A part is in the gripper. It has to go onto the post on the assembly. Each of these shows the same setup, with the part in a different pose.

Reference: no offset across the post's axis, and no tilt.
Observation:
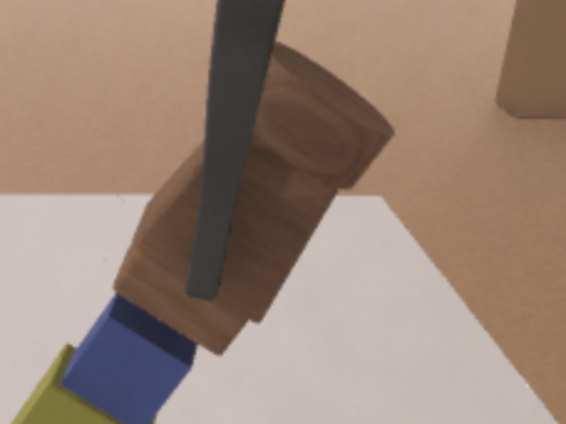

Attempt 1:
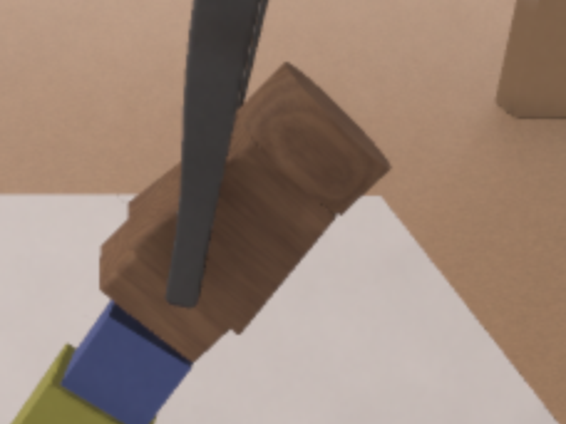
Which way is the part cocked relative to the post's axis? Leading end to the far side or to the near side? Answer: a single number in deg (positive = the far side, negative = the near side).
-7
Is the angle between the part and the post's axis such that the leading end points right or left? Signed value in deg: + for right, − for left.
-9
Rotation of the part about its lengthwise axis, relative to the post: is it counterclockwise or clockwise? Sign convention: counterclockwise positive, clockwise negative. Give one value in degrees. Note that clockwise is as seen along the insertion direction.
9
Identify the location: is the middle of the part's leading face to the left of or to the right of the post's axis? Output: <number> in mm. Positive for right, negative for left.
-4.8

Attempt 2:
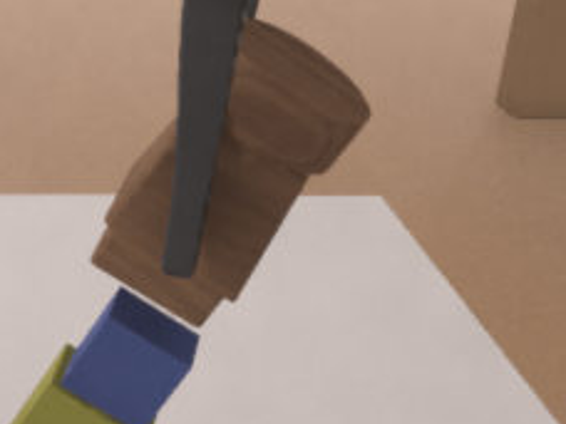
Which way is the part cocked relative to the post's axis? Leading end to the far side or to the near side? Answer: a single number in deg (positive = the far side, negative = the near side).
13
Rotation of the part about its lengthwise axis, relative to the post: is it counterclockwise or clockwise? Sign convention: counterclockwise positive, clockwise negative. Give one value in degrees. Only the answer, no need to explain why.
0
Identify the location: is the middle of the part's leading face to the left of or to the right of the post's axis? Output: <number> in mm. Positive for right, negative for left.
-7.7

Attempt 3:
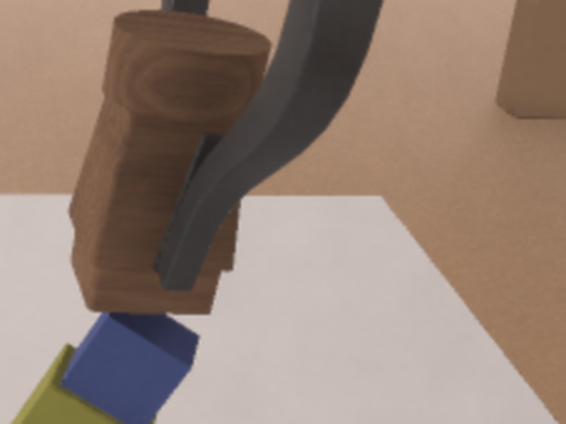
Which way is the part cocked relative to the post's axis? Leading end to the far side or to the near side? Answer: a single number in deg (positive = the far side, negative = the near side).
7
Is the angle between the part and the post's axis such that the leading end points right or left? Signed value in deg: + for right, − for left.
20
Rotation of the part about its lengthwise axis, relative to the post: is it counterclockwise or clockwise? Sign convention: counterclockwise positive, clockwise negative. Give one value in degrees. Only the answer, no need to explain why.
24
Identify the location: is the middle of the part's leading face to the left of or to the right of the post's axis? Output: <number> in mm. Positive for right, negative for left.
-8.5

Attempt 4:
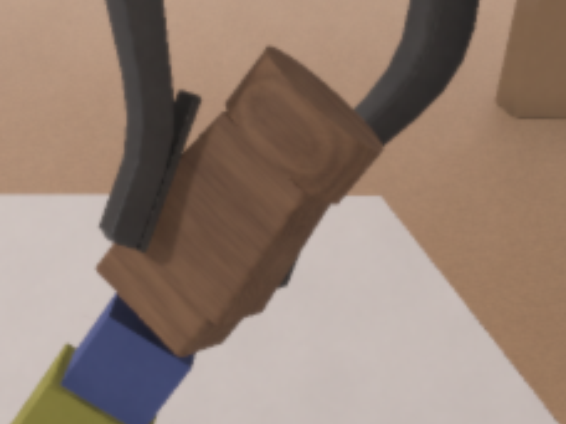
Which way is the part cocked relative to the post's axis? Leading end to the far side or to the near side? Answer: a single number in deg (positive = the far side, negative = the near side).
-1
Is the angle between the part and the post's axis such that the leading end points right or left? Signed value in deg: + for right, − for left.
-2
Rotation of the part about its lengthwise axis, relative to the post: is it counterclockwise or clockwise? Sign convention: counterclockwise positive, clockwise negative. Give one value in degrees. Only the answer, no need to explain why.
-27
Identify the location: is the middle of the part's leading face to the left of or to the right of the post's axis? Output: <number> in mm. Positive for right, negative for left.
-1.9

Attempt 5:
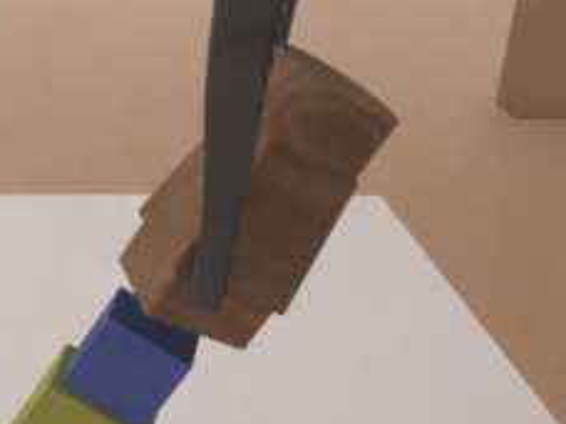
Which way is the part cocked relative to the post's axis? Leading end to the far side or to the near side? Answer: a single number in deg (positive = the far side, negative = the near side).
-5
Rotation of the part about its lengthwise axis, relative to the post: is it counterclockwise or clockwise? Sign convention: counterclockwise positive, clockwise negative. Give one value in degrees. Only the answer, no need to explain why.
27
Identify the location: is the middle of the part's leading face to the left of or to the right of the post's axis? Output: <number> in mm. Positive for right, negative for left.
1.8

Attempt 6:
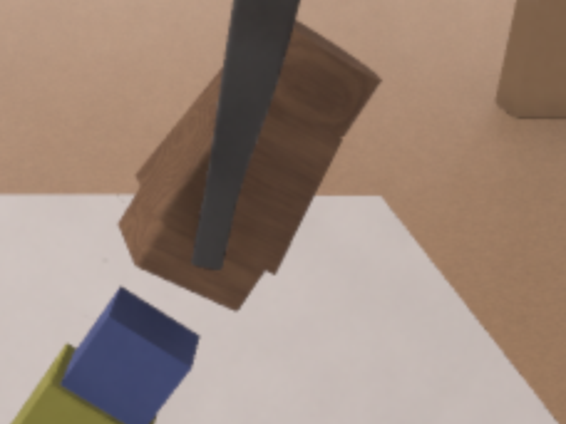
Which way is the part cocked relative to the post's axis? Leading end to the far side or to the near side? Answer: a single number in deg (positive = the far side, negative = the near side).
-7
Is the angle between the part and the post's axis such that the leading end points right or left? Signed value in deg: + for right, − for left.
3
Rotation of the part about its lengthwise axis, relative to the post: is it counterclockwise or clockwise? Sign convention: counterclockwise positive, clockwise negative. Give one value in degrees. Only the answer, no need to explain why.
19
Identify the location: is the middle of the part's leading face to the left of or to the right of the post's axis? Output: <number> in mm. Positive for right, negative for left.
-4.0

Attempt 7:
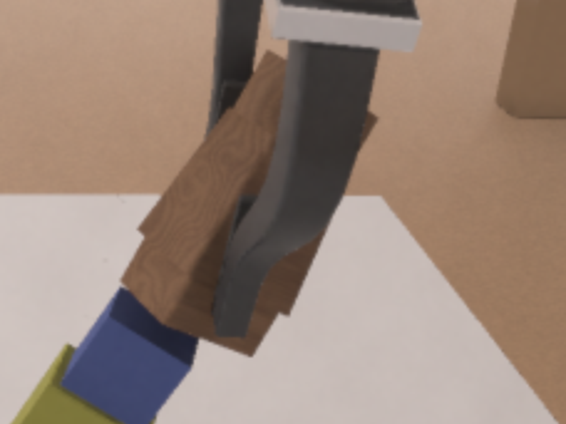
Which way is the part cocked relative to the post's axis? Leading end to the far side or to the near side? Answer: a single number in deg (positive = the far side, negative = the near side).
-15
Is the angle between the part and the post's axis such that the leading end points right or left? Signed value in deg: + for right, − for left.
6
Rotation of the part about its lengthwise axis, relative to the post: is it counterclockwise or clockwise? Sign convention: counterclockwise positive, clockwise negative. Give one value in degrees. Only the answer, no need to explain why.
32
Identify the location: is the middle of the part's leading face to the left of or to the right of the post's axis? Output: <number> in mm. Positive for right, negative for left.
4.9
